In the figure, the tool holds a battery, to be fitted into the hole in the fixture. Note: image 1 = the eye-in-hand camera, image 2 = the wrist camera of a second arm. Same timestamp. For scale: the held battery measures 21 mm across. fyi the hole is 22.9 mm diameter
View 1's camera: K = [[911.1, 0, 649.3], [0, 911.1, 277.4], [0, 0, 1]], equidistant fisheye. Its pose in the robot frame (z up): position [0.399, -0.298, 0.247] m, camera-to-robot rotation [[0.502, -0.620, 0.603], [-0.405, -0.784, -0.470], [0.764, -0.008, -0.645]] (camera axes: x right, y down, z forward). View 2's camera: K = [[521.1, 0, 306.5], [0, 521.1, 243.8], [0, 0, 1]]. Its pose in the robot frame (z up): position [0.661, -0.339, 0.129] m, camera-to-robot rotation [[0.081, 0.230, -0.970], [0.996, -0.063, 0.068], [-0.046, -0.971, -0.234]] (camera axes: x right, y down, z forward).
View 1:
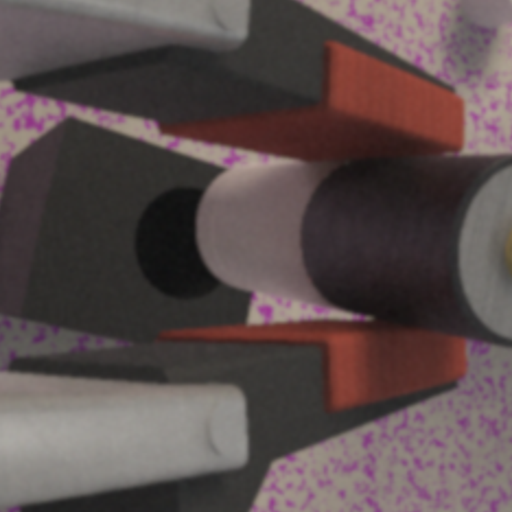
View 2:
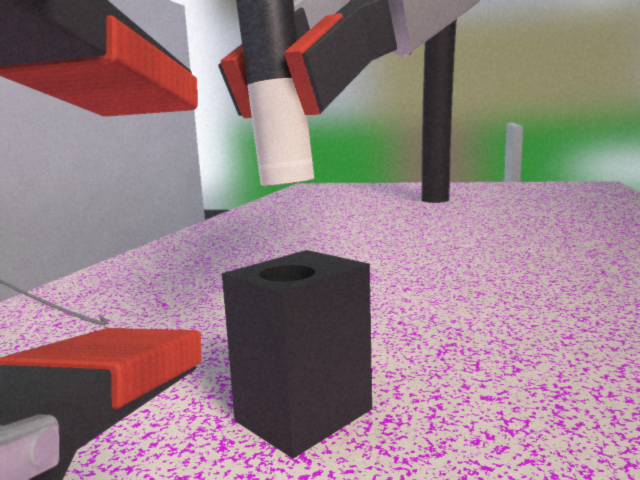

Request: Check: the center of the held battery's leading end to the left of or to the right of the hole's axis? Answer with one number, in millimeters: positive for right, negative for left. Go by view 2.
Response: 2.1

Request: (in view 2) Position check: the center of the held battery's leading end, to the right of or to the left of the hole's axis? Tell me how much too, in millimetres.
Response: right, 2.1 mm

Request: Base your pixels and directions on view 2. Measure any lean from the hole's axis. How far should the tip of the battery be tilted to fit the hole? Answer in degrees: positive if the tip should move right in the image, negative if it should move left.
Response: -4°

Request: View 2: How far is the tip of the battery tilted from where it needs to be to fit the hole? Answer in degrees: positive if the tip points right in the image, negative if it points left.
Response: +4°

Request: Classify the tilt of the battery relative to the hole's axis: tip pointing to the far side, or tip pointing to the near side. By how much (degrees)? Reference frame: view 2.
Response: near side, 3 degrees

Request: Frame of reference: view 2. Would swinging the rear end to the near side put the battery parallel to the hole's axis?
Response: yes

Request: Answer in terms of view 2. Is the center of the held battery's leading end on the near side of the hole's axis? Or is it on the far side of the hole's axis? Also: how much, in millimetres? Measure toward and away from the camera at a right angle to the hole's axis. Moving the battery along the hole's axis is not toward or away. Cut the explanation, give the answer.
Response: far side, 0.7 mm

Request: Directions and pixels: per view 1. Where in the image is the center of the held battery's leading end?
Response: (252, 226)

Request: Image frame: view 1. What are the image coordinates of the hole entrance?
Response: (186, 243)

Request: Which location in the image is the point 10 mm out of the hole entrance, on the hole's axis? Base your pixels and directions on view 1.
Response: (204, 241)

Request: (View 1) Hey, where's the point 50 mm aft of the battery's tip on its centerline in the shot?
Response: (421, 241)

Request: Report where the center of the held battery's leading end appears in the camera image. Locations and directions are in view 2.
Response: (287, 182)

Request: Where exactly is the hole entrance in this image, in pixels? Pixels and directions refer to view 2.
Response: (287, 272)

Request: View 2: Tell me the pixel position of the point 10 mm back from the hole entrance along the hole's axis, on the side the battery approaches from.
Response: (286, 249)

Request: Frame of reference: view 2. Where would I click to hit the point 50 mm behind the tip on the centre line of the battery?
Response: (270, 48)

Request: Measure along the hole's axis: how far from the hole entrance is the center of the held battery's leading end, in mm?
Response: 36.7 mm

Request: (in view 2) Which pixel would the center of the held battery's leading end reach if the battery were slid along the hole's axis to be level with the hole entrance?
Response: (292, 272)

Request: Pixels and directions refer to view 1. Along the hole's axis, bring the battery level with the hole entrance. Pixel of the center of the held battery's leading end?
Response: (178, 236)
